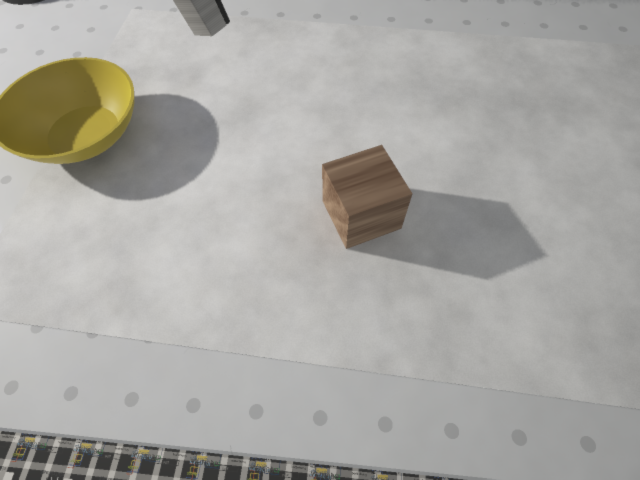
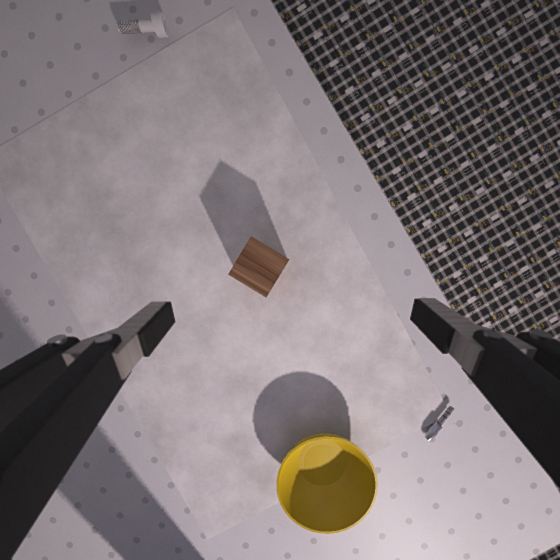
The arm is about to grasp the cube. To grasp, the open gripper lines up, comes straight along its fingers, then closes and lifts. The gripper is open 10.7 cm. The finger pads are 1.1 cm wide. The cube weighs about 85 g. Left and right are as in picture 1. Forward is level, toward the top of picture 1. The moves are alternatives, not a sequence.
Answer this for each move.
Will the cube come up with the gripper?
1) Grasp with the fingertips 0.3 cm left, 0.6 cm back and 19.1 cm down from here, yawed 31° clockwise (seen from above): No
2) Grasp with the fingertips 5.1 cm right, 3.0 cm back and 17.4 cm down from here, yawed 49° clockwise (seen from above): No
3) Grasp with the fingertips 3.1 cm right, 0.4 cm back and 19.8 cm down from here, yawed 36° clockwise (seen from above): Yes
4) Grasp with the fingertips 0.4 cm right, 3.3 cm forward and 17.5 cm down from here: No
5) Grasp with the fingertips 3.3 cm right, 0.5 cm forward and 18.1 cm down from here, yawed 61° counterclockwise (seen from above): Yes
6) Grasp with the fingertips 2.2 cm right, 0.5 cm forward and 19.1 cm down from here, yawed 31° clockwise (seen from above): Yes
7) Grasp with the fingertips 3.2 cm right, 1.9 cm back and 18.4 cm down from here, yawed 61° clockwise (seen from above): No
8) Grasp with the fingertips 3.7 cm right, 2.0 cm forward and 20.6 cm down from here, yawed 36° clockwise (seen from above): Yes
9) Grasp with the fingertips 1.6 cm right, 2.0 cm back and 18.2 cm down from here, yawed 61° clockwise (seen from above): No
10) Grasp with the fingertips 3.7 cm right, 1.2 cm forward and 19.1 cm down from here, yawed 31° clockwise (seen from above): Yes
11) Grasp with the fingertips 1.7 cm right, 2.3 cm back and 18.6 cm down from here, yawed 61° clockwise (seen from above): No
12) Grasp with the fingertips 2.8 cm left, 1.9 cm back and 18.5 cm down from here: No
